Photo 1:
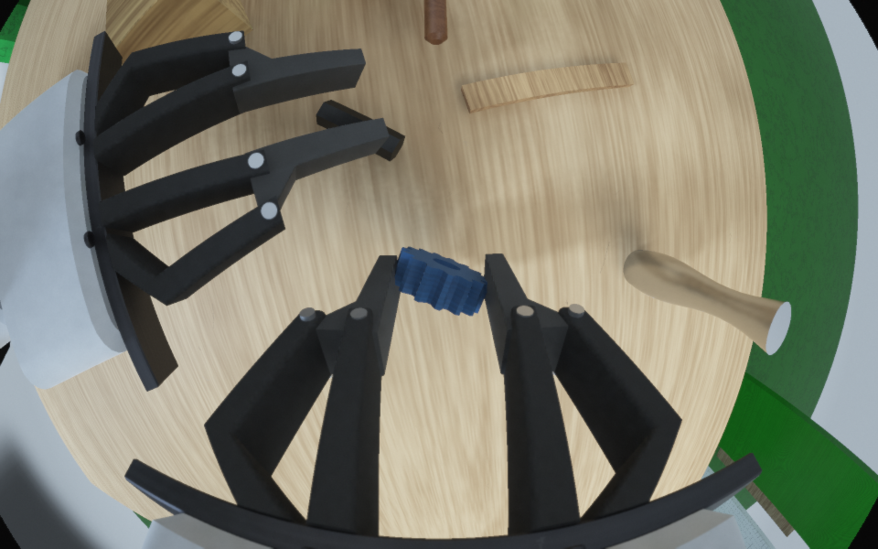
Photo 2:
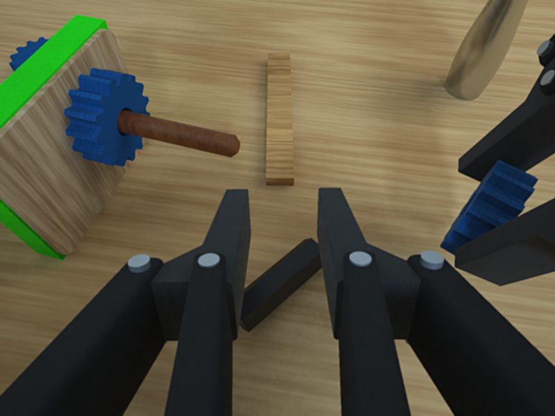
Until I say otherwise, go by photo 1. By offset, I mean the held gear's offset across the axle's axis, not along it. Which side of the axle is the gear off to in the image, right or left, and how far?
Right, 2.2 mm
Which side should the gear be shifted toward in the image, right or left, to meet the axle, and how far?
Left, 2.2 mm
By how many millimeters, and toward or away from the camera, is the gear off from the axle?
5.4 mm away from the camera.
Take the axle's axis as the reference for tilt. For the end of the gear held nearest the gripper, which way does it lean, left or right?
left
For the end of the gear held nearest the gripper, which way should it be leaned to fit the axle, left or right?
right
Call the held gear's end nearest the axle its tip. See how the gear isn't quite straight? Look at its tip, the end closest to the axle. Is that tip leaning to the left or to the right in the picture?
Right
